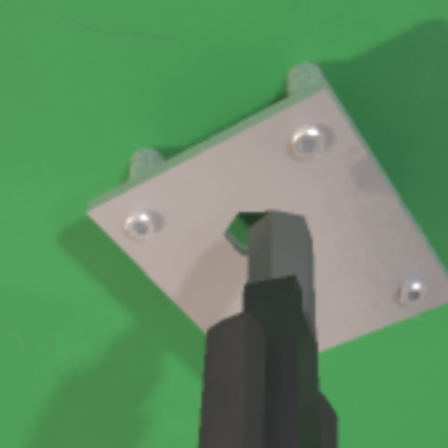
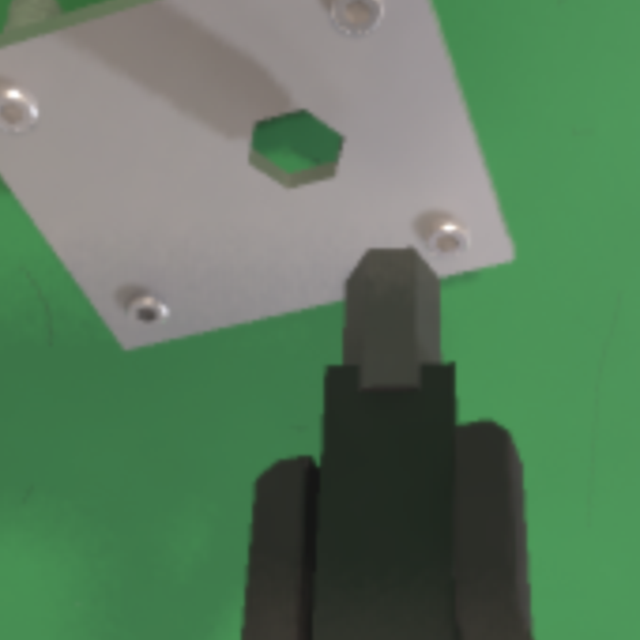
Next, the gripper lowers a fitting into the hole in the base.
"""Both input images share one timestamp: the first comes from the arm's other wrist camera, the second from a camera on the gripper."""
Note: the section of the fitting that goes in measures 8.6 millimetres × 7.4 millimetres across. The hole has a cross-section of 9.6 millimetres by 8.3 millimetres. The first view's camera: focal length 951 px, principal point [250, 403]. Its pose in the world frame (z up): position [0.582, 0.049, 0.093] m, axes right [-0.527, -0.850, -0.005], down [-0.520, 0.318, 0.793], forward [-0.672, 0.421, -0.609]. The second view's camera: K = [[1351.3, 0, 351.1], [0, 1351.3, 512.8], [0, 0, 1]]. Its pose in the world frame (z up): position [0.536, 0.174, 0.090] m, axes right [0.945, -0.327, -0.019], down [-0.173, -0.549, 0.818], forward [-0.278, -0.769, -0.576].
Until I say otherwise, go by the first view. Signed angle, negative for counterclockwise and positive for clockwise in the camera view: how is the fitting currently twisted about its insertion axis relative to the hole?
16°

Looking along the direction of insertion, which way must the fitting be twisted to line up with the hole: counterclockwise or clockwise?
counterclockwise

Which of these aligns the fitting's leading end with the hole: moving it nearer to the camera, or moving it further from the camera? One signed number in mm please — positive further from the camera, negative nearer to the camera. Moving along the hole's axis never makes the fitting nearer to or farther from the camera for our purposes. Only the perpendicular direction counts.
10

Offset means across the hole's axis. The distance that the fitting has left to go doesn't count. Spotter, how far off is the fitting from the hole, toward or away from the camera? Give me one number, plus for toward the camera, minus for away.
+10 mm

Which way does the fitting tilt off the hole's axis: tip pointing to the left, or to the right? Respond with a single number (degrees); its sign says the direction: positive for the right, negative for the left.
1
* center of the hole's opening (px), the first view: [256, 233]
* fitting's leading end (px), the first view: [280, 233]
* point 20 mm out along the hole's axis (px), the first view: [256, 338]
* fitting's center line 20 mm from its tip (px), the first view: [281, 352]
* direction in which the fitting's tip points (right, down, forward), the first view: [0.02, -0.80, 0.60]
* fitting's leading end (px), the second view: [392, 276]
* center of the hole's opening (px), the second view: [295, 150]
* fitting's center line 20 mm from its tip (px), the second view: [390, 449]
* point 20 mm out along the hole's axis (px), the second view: [285, 308]
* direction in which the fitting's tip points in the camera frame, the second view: [0.02, -0.81, 0.59]
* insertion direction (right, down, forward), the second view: [0.02, -0.82, 0.58]
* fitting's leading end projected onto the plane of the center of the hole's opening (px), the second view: [392, 195]
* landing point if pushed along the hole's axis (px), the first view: [279, 178]

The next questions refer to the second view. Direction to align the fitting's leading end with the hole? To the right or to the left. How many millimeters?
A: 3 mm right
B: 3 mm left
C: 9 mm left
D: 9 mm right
C

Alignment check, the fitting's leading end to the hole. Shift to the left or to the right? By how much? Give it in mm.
left, 9 mm
